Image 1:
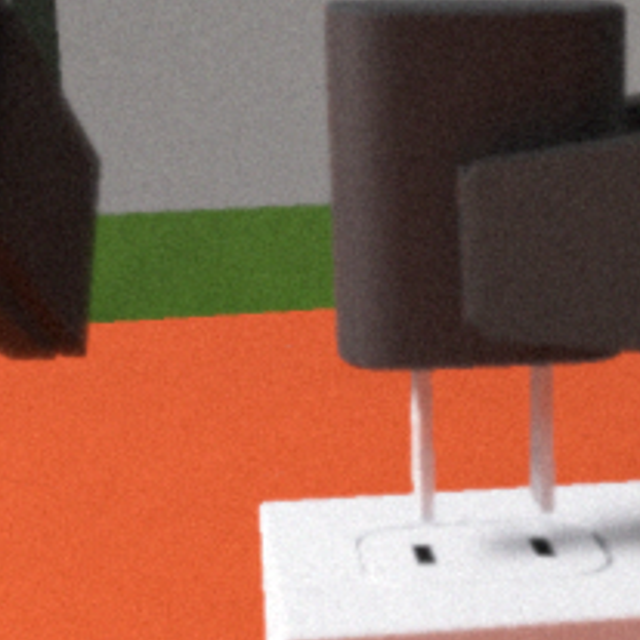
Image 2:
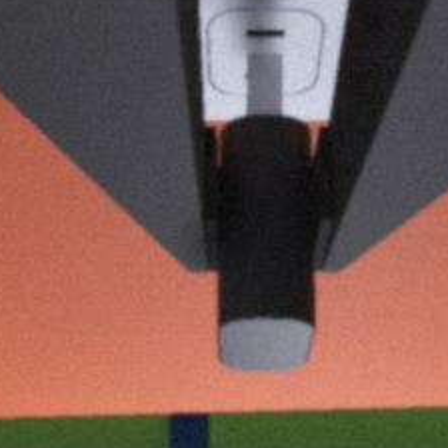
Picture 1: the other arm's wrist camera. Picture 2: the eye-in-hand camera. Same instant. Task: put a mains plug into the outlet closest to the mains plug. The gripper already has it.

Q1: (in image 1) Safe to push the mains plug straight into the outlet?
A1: Yes. It's lined up and straight, so slide it straight in.
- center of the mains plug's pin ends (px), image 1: (483, 510)
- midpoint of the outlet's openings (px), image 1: (483, 550)
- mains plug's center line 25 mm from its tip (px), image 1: (480, 279)
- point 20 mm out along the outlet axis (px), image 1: (479, 369)
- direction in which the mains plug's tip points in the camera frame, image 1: [-0.01, 0.95, 0.30]
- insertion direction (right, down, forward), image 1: [-0.01, 0.95, 0.31]
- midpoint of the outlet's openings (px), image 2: (264, 55)
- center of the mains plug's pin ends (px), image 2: (263, 75)
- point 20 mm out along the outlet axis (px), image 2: (265, 150)
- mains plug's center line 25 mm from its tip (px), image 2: (264, 197)
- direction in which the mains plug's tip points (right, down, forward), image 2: [0.01, -0.95, 0.30]
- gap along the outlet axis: 4.5 mm
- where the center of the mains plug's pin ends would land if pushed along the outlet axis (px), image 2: (263, 54)
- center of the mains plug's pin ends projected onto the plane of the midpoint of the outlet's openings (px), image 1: (484, 550)
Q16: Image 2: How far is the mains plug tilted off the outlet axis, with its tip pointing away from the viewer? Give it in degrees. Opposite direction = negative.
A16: 0
